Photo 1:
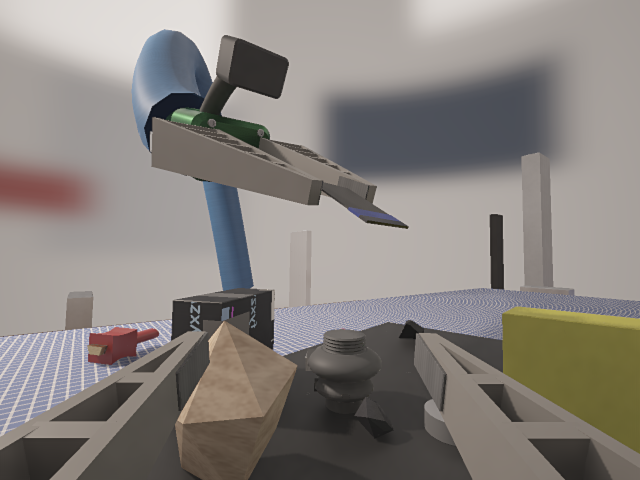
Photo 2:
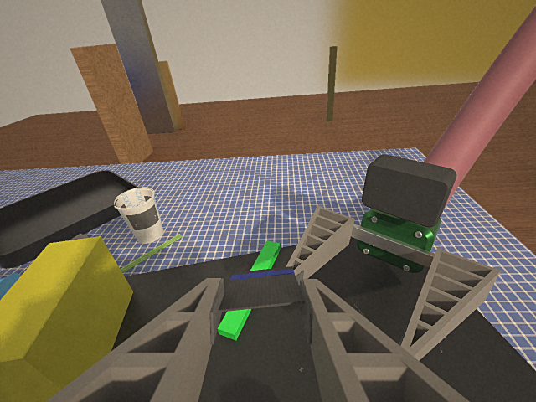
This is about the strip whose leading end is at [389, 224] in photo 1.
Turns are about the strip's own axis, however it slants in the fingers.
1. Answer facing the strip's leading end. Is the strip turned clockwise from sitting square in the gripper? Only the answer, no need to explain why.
Yes
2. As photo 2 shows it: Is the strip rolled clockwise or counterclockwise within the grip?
Counterclockwise
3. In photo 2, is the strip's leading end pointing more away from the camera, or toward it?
Away
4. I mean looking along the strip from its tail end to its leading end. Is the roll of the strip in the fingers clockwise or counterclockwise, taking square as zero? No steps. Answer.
Counterclockwise
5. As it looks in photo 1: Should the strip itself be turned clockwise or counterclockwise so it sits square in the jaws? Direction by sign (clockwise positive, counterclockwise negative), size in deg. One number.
-6.6
